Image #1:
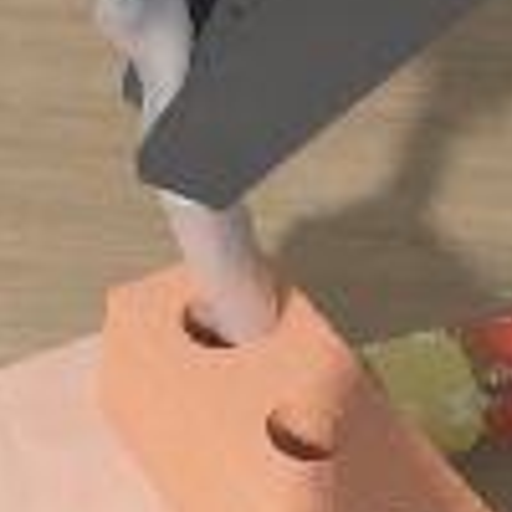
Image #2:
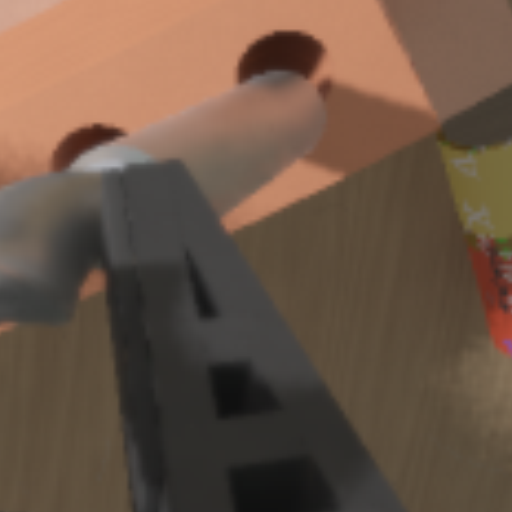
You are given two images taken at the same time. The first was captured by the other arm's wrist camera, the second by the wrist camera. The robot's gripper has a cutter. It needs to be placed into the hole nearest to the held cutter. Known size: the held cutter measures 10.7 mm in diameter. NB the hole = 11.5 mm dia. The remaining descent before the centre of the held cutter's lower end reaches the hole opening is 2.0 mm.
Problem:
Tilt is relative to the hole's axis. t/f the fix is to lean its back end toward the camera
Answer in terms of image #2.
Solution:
false
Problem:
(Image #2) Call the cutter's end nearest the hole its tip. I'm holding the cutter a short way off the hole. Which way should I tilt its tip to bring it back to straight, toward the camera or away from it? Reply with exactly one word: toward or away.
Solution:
toward
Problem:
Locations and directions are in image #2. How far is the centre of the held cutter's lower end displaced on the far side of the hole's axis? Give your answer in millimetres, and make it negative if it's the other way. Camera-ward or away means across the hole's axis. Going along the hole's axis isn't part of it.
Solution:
3.9
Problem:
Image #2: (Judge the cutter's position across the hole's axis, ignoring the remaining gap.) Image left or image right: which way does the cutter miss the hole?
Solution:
Image left
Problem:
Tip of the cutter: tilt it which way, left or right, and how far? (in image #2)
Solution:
16° to the left
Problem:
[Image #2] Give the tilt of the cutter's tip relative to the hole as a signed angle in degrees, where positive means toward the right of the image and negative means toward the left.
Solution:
+16°
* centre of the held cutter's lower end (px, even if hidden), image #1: (243, 315)
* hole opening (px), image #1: (216, 321)
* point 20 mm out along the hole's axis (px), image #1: (231, 232)
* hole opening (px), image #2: (284, 76)
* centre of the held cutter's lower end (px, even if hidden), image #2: (283, 115)
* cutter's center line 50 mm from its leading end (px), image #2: (125, 206)
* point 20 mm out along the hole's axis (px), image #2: (300, 153)
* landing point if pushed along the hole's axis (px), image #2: (281, 108)
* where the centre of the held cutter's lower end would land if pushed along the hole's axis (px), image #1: (242, 323)
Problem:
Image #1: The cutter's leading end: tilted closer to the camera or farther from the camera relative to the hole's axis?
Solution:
farther
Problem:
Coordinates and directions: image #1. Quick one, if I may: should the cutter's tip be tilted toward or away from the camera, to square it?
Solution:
Toward
